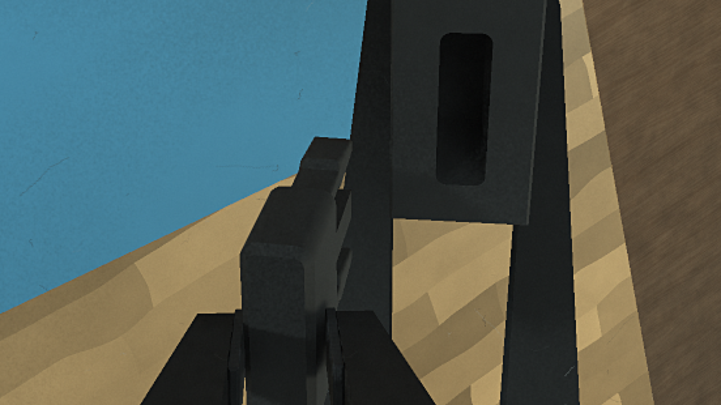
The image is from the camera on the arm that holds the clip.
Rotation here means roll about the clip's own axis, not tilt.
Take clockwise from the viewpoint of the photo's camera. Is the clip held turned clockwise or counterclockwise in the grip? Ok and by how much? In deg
Counterclockwise, 1 deg

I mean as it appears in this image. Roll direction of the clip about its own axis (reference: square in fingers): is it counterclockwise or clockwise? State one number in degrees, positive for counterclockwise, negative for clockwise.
+1
